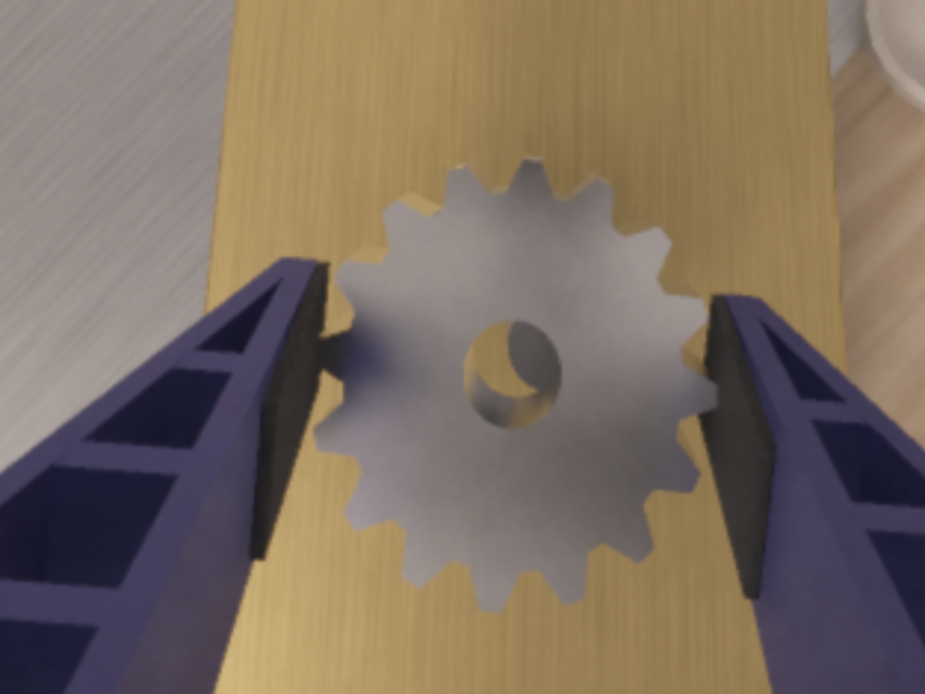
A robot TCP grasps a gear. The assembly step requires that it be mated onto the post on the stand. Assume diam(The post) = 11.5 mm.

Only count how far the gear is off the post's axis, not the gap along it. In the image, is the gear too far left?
Yes

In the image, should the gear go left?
No

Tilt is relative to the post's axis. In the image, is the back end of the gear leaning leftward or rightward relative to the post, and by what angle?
Leftward, 3.2°

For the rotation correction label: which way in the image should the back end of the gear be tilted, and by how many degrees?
Right, 3.2°

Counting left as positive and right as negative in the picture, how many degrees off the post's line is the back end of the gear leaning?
3.2°
